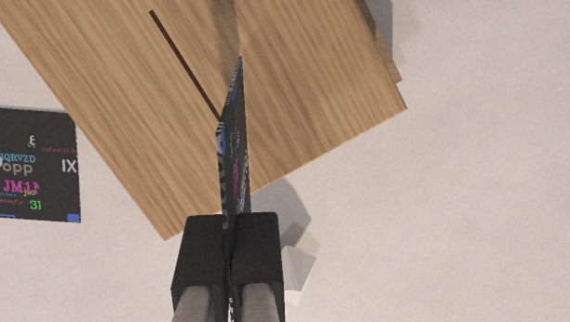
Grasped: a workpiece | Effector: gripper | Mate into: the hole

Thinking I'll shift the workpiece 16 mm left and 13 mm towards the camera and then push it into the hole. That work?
No. Swing the workpiece's tail end 2° away from the camera, pivoting on its leading end. Twist it 28° counterclockwise, as seen from its tail end. Then make that move, and push it straight in.
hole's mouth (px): (201, 90)
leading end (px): (245, 144)
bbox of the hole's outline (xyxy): [149, 11, 246, 160]
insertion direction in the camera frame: [-0.01, -0.44, 0.90]
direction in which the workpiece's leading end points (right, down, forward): [0.01, -0.41, 0.91]
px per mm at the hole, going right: 3.2

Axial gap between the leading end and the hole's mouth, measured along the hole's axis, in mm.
Can't tell exactly when looking along the axis: probably 0 to 12 mm. A side view would settle it.
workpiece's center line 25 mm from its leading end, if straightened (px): (245, 173)
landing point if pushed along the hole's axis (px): (246, 138)
